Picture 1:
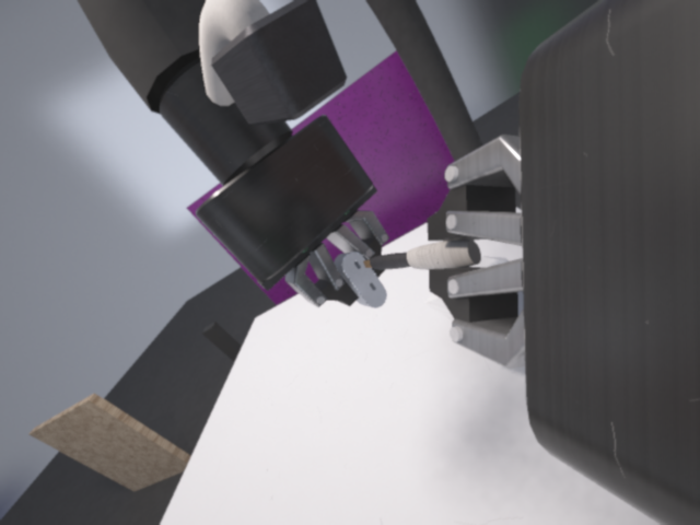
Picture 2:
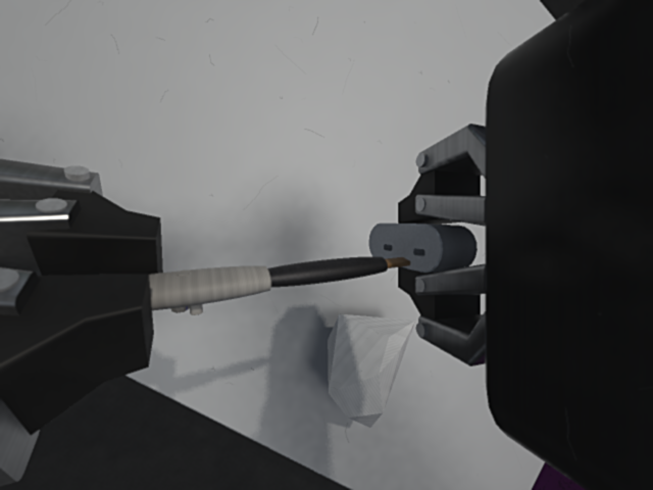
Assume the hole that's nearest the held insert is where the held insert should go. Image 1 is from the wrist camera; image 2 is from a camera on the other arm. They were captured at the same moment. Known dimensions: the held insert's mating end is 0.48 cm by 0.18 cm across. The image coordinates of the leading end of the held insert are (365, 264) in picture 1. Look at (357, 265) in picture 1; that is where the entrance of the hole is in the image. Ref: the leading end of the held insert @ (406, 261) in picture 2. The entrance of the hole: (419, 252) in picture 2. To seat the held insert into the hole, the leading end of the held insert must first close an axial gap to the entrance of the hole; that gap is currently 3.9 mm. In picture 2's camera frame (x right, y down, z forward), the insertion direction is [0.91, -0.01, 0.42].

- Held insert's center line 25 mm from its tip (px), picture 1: (387, 261)
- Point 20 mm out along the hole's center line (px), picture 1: (371, 264)
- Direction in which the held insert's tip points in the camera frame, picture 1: [-0.42, 0.06, 0.91]
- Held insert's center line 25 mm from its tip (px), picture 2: (340, 269)
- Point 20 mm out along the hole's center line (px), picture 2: (369, 253)
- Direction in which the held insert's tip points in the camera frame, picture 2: [0.91, -0.07, 0.41]
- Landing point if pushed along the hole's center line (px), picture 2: (414, 260)
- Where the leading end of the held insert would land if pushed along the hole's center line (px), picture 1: (362, 264)
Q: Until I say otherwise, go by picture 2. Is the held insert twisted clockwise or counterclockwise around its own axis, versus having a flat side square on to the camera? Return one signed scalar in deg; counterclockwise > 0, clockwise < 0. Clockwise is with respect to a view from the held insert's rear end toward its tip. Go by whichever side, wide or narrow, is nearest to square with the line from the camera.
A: -25
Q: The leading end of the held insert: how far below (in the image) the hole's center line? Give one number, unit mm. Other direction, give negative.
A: 2.8
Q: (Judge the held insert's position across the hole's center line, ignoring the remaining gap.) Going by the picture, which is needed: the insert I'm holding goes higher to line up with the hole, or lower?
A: higher
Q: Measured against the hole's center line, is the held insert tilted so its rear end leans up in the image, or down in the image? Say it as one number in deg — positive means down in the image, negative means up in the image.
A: 4
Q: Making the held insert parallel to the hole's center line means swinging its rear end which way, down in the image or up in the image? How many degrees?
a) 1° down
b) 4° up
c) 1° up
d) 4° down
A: b
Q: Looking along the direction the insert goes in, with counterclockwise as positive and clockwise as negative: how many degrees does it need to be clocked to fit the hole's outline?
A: 12°
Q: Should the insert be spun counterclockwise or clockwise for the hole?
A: Counterclockwise
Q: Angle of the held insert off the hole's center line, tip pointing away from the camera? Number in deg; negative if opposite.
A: -1
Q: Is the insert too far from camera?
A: Yes
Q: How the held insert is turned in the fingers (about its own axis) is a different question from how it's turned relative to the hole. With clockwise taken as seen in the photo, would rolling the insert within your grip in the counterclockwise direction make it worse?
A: Yes
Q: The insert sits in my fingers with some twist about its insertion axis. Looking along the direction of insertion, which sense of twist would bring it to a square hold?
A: Clockwise
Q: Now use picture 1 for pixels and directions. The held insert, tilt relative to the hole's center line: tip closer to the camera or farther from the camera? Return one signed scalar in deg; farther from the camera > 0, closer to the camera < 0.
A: -3
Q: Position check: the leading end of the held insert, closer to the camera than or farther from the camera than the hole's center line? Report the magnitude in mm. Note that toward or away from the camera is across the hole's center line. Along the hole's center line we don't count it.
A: 3.6 mm farther
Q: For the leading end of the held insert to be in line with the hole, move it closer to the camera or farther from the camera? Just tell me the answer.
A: Closer
